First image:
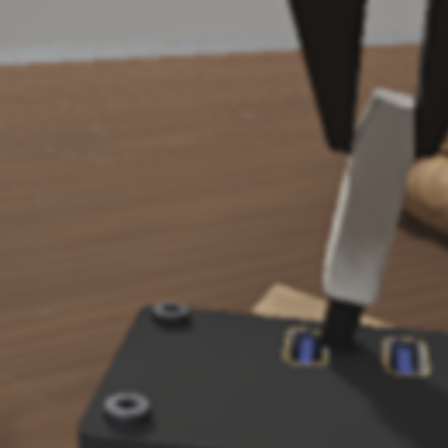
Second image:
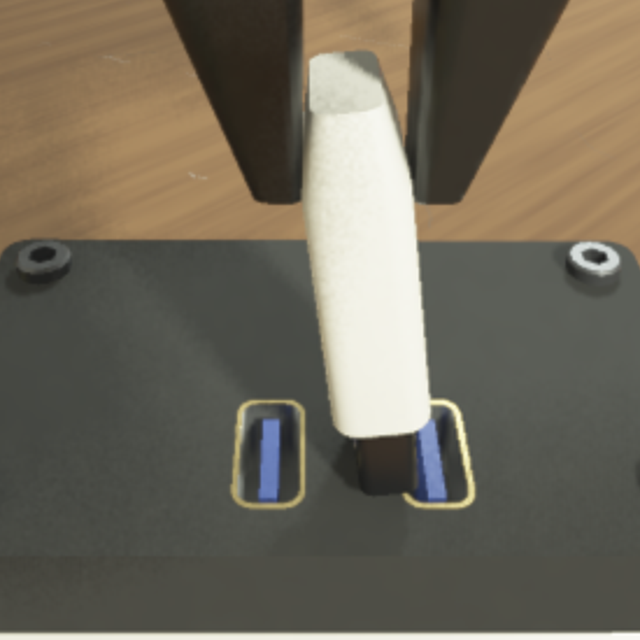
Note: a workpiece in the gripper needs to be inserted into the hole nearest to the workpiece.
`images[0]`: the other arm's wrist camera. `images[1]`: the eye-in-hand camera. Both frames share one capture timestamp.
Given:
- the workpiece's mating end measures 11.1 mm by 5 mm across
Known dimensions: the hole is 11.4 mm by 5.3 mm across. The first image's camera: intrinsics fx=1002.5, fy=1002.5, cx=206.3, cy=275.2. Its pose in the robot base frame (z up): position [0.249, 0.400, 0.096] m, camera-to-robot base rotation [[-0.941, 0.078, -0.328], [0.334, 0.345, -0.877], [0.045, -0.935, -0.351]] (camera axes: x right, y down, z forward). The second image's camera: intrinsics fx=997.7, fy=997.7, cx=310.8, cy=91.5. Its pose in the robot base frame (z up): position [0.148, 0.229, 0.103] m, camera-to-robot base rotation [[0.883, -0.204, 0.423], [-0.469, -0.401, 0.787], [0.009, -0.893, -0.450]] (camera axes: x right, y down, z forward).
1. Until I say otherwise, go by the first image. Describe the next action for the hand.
Tilt the workpiece's top 7.1 degrees left, pivoting on its tip. Shift the workpiece 4 mm left and 1 mm towards the camera. Then push it straight in.
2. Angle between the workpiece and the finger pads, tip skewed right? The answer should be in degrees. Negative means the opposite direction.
-7.1
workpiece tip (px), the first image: (337, 337)
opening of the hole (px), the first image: (306, 346)
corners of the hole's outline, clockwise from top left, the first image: (291, 329), (326, 333), (323, 365), (286, 361)
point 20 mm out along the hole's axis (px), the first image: (318, 216)
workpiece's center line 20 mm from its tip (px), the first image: (368, 207)
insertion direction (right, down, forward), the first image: [-0.05, 0.94, 0.35]
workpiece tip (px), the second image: (385, 444)
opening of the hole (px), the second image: (432, 450)
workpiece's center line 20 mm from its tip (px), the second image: (364, 258)
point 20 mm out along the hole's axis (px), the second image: (448, 266)
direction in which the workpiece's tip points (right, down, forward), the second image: [0.11, 0.88, 0.45]
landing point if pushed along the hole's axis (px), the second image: (384, 458)
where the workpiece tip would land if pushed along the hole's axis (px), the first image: (336, 347)
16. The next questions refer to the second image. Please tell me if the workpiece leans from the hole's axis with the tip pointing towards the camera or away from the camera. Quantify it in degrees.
1.5 degrees away
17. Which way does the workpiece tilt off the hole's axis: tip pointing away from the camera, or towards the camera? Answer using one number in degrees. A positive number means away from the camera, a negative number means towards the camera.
1.5
